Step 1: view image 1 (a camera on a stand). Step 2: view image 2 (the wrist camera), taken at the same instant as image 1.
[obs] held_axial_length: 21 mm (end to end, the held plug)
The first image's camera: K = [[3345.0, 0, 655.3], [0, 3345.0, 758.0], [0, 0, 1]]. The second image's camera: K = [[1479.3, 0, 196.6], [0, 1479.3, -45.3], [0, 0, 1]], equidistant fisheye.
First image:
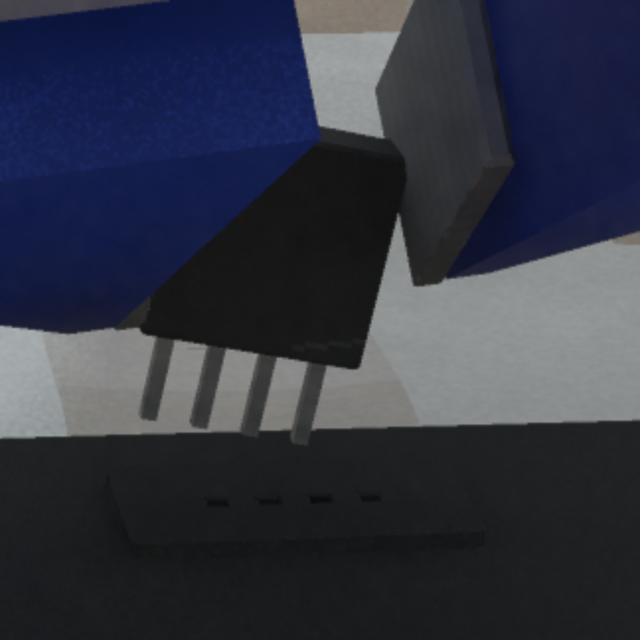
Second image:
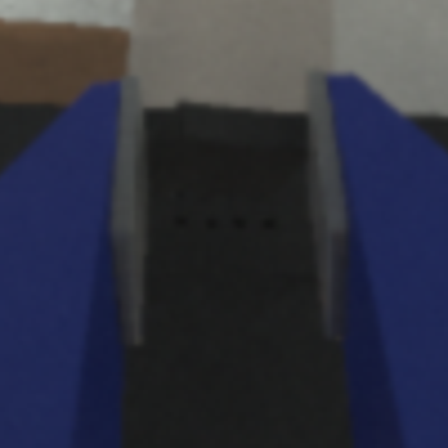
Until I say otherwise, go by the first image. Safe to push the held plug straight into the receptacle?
Not yet. Swing the held plug's back end 11° left and 2° closer to the camera, pivoting on its lower end. Shift the held plug 4.9 mm right and 0.5 mm closer to the camera. Then slide it straight in.
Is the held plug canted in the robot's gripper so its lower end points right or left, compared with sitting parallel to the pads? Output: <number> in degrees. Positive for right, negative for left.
-19
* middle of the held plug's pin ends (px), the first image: (223, 429)
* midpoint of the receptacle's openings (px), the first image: (294, 498)
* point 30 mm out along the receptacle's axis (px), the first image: (308, 65)
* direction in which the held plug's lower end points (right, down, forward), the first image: [-0.27, 0.88, 0.38]
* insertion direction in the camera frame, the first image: [-0.08, 0.89, 0.45]
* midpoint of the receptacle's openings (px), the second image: (225, 222)
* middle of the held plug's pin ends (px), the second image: (190, 197)
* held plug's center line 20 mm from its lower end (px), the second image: (243, 130)
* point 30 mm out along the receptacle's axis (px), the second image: (258, 120)
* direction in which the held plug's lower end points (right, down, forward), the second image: [-0.29, 0.50, 0.82]
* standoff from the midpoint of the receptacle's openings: 4.6 mm
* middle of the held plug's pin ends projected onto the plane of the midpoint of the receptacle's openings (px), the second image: (186, 210)
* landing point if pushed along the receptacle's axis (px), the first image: (222, 493)
